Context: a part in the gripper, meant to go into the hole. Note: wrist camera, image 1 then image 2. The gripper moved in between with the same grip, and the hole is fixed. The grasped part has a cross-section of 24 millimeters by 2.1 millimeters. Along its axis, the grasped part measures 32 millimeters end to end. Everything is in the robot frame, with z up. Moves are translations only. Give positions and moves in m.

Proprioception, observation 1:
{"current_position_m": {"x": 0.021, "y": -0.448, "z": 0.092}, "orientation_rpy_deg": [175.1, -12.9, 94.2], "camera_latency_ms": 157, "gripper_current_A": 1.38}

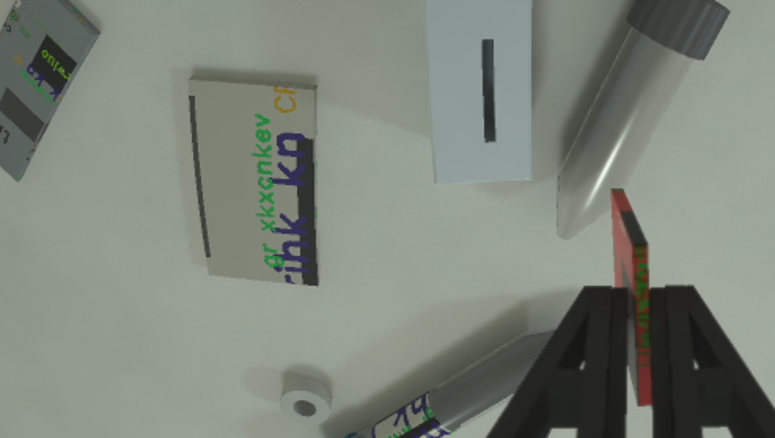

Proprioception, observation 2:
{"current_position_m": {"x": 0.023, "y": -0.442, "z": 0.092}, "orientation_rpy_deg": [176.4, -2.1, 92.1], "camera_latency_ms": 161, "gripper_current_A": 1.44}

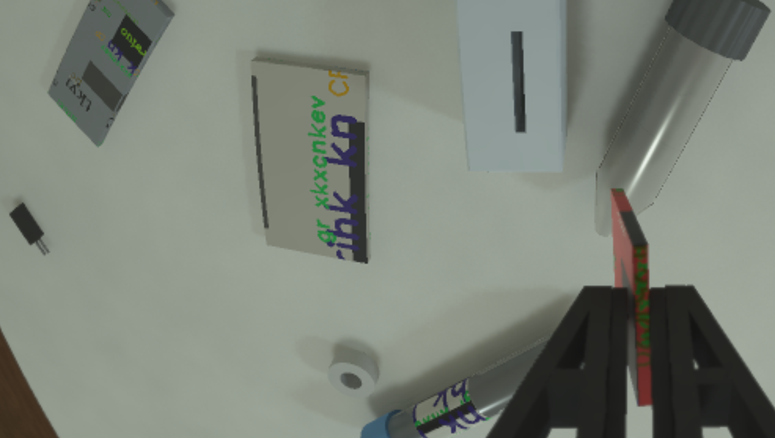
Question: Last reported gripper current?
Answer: 1.44 A

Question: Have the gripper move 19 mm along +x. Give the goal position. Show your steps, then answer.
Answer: Now at {"x": 0.023, "y": -0.442, "z": 0.092}
Move by {"x": 0.019, "y": 0.000, "z": 0.000}
x: 0.023 + 0.019 = 0.042
y: -0.442 + 0.000 = -0.442
z: 0.092 + 0.000 = 0.092
So: {"x": 0.042, "y": -0.442, "z": 0.092}

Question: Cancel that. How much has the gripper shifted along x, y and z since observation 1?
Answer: {"x": 0.002, "y": 0.006, "z": 0.000}
